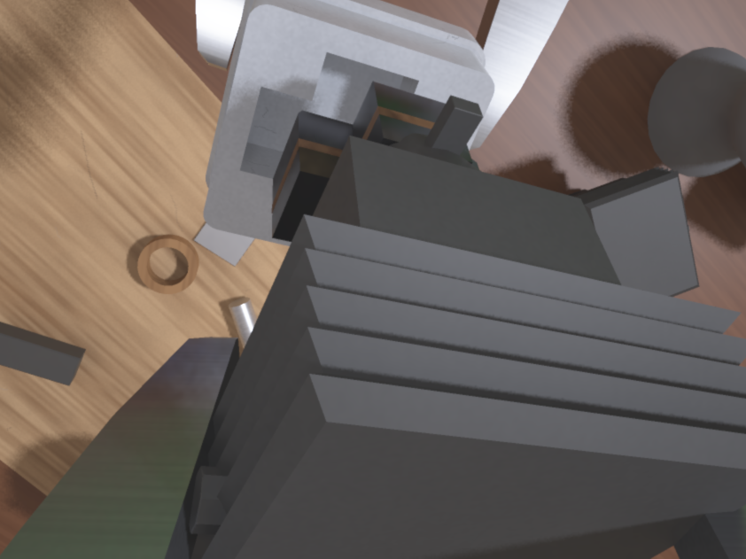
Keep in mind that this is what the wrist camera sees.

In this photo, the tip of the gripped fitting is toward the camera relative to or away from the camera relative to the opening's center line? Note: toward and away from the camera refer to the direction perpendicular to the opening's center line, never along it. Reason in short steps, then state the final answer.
Leading end at (374,164), opening at (343,155)
Gap along the axis ≈ 7.8 mm
Pushed straight in, it lands at (371,145)
Its miss has a component of 6.5 px toward the camera
Scale that way ≈ 5.1 px/mm
Offset = 6.5 / 5.1 = 1.3 mm
So: Toward
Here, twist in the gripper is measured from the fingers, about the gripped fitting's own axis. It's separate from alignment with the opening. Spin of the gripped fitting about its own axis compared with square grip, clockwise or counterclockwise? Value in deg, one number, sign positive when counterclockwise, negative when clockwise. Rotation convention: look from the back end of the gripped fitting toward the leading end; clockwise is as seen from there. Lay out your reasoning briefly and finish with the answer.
Across its leading end, its midline runs from (289,142) to (452,185)
Square in the fingers, that would run from (285,168) to (461,161)
So it's rolled about 21° clockwise
So: -21
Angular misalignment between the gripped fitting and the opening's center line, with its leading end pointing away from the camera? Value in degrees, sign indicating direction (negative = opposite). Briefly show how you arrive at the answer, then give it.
If it were straight, the gripped fitting would be seen about 27° from end-on
It's seen about 40° from end-on
Its back end leans 40 - 27 = 13° away from the camera, so its leading end points toward the camera
So: -13
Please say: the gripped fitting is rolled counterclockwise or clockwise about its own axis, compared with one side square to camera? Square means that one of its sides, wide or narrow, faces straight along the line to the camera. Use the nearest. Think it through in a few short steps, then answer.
Across its leading end, its midline runs from (289,142) to (452,185)
Square to the camera, that would run from (287,178) to (462,151)
So it's rolled about 29° clockwise
So: Clockwise
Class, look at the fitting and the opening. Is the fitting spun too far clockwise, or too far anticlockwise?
clockwise
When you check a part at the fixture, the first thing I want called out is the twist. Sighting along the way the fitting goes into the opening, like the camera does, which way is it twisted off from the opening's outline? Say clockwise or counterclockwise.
clockwise
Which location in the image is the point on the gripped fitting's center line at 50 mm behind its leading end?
(417,438)
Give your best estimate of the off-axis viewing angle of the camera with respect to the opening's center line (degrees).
26°
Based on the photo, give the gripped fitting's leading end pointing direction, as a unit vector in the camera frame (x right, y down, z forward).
[-0.10, -0.71, 0.70]
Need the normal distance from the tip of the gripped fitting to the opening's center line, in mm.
5.3 mm
